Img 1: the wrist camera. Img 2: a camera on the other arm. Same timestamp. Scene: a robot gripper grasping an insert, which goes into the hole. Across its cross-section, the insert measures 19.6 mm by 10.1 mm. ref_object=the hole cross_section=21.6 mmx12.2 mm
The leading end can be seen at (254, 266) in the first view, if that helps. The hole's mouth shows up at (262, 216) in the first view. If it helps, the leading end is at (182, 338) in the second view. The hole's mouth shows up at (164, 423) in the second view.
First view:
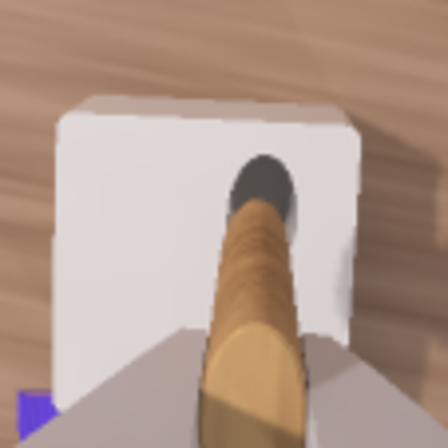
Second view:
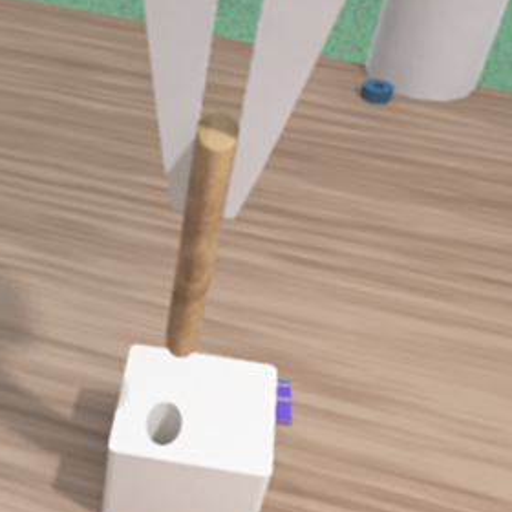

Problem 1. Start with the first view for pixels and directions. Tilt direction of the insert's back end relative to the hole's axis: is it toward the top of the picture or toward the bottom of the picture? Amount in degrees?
0.0 degrees
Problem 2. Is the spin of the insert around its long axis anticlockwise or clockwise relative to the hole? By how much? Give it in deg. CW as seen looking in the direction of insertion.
anticlockwise, 0.1 degrees
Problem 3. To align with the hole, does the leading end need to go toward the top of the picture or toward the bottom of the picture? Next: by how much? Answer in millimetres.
up, 0.6 mm
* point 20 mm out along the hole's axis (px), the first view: (262, 241)
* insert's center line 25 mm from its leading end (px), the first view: (254, 312)
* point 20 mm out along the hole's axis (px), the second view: (171, 376)
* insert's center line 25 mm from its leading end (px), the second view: (194, 267)
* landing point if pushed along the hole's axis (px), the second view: (167, 422)
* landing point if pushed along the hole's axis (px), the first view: (255, 220)
